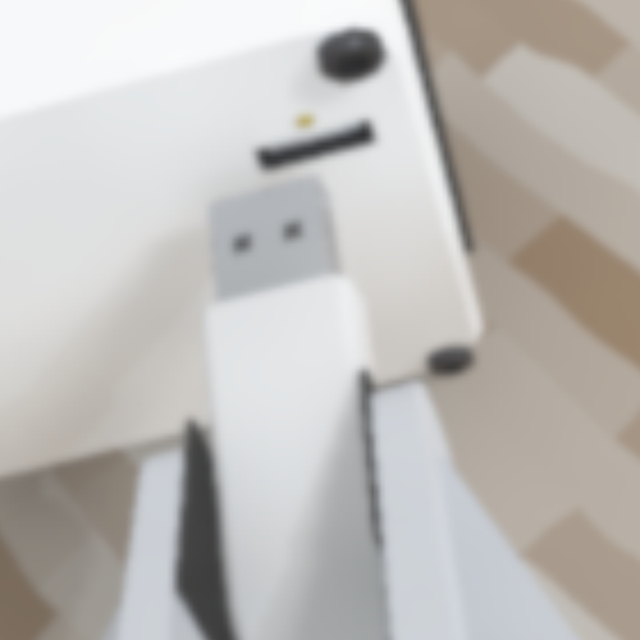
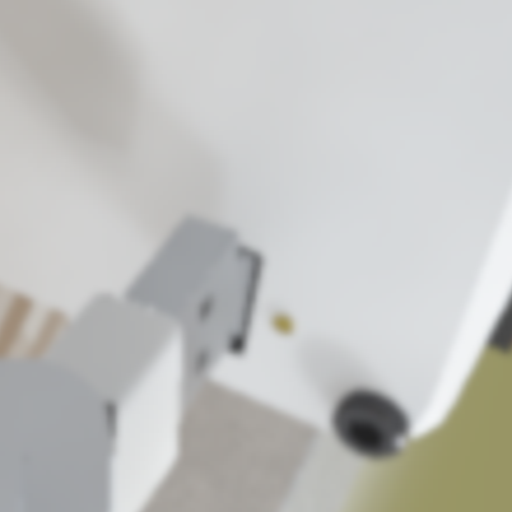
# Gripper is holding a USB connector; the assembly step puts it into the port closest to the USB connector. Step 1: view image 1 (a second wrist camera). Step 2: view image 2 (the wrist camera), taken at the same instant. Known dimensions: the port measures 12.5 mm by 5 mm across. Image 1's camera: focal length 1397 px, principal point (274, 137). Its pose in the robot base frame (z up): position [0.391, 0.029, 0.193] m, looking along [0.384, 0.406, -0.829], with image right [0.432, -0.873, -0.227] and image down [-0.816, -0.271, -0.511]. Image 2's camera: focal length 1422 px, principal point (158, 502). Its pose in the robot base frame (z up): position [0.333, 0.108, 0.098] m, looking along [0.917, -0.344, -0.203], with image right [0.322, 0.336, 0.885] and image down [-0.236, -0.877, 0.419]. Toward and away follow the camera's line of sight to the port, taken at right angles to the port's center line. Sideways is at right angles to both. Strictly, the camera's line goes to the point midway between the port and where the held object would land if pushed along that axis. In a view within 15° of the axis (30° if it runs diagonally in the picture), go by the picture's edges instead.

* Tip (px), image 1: (268, 197)
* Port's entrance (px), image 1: (315, 146)
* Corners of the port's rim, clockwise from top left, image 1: (251, 149), (370, 118), (378, 143), (263, 173)
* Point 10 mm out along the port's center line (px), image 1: (333, 229)
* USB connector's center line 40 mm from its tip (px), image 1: (318, 595)
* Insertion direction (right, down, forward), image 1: [-0.16, -0.82, 0.55]
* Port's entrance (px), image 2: (226, 297)
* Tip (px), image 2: (209, 281)
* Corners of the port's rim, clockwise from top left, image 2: (207, 231), (264, 255), (243, 358), (191, 335)
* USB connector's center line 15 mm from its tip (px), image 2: (119, 402)
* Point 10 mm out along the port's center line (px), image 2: (172, 376)
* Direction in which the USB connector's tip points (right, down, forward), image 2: [0.46, -0.67, 0.58]
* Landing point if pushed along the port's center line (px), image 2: (234, 246)
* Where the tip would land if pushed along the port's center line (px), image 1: (261, 160)

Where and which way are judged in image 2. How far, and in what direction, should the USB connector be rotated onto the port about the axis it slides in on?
5 degrees clockwise

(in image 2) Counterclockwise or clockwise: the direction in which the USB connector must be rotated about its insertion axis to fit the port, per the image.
clockwise

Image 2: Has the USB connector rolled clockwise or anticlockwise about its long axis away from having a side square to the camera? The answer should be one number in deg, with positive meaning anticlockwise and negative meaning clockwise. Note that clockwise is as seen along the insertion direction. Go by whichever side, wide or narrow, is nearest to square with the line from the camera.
25

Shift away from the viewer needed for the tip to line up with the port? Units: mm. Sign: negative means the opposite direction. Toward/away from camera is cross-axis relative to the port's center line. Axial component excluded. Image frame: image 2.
5.5

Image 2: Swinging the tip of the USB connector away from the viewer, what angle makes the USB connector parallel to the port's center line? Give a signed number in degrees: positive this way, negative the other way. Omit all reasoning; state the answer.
-3

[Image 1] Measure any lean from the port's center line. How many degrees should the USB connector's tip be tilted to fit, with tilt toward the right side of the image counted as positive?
-3°

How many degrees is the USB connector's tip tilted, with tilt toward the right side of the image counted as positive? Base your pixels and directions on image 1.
3°
